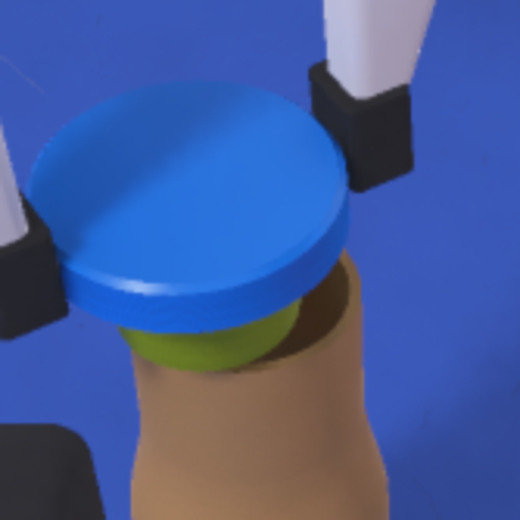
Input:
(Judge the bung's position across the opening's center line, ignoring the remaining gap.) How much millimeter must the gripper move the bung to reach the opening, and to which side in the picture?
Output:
5.4 mm to the right
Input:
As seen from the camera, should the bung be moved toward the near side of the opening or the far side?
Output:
far
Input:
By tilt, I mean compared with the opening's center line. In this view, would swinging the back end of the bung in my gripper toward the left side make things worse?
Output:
Yes
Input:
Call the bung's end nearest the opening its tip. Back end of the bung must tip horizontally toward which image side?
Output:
Right
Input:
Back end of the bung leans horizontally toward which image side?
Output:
Left
